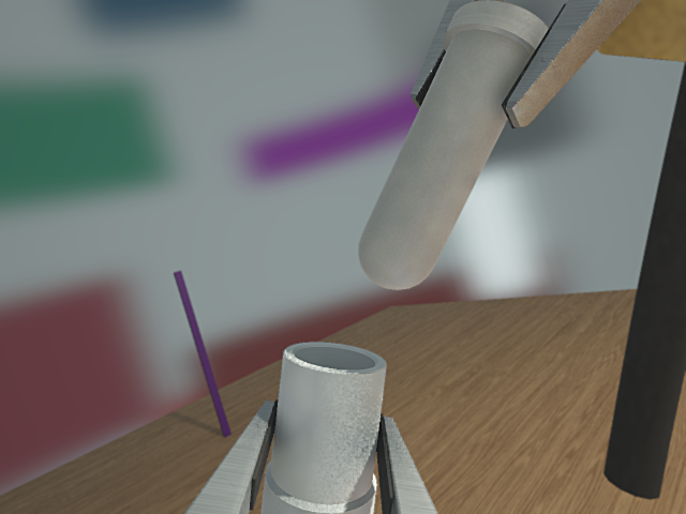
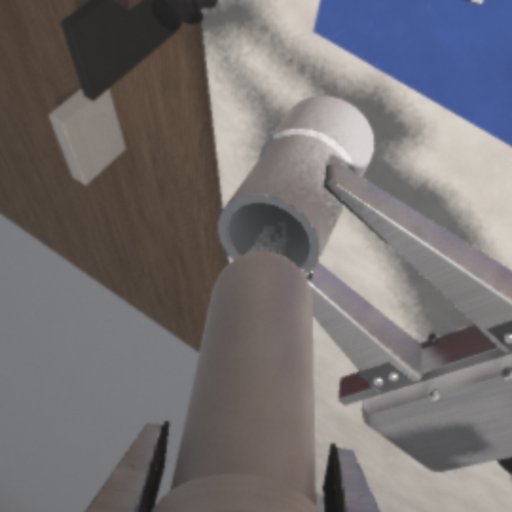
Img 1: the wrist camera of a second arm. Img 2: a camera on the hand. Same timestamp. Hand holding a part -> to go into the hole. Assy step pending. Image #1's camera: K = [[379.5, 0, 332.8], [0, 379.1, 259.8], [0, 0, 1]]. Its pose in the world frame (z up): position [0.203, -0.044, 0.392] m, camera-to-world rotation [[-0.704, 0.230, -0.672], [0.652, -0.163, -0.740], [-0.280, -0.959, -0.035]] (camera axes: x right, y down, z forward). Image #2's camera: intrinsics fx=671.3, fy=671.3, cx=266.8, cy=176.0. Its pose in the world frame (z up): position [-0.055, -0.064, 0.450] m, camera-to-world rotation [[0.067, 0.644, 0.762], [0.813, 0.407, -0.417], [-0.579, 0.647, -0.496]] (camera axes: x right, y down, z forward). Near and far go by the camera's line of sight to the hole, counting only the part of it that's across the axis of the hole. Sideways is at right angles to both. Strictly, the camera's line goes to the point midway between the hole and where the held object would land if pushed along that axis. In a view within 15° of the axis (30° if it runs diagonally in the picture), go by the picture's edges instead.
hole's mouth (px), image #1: (335, 355)
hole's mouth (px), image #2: (267, 240)
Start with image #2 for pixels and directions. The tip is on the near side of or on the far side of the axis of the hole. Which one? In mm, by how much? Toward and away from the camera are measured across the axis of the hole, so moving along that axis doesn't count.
12 mm to the near side
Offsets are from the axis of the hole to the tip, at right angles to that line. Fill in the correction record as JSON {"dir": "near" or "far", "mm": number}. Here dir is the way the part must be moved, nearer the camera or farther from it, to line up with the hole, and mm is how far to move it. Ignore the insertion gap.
{"dir": "far", "mm": 12}
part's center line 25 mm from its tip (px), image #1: (412, 218)
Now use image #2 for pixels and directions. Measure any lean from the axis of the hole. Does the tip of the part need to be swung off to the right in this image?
Yes.
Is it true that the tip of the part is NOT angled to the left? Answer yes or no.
no
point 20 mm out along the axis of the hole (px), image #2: (244, 279)
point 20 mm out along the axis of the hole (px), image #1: (341, 297)
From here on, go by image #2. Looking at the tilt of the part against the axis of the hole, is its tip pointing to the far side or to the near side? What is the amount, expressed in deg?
14 deg to the far side
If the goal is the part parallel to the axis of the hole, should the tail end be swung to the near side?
no
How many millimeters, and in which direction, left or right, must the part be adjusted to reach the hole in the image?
4 mm, left
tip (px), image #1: (380, 285)
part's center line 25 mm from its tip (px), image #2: (259, 330)
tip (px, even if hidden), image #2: (264, 274)
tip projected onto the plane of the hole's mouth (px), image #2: (293, 222)
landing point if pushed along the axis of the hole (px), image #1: (371, 358)
